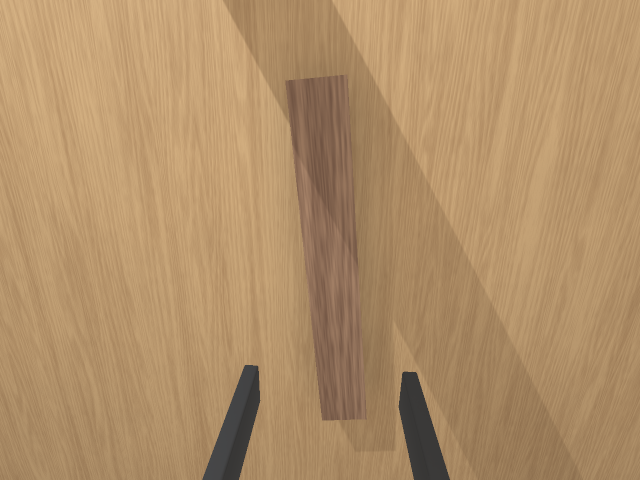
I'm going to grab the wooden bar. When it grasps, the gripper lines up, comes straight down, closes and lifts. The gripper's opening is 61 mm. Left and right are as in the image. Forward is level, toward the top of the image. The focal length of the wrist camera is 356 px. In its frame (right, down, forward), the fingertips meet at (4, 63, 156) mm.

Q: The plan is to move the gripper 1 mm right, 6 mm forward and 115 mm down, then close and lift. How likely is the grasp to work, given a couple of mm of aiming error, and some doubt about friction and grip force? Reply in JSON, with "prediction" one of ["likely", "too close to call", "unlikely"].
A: {"prediction": "likely"}

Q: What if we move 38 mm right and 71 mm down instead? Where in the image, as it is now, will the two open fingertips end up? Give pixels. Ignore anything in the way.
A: (344, 303) and (443, 306)

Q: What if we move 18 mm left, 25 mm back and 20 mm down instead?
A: (235, 392) and (353, 397)

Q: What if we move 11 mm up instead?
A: (254, 399) and (404, 406)

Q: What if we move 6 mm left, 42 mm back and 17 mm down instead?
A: (260, 423) and (377, 429)
